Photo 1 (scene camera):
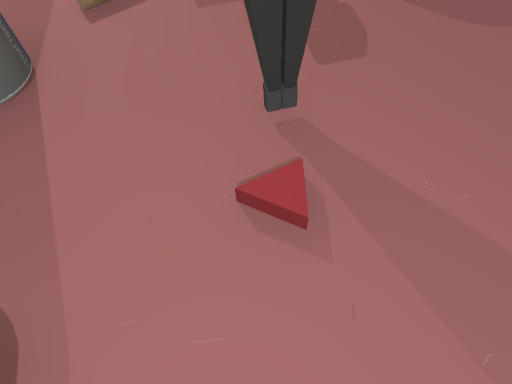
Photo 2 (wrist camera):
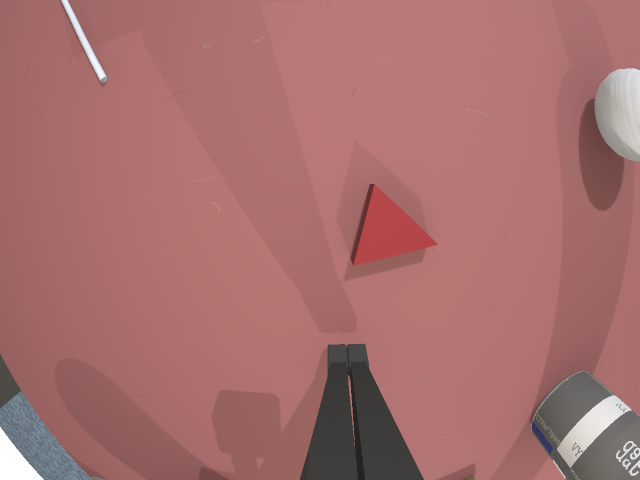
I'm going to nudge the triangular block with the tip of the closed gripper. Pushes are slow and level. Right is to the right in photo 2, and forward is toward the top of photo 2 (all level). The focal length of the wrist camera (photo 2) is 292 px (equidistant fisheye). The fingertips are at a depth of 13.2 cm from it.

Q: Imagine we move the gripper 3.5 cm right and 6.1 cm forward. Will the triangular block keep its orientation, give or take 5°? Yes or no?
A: No

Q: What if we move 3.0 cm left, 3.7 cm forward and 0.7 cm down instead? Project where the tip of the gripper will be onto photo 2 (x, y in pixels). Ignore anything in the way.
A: (281, 272)

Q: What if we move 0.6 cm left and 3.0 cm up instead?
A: (336, 389)

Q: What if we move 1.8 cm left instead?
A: (309, 349)
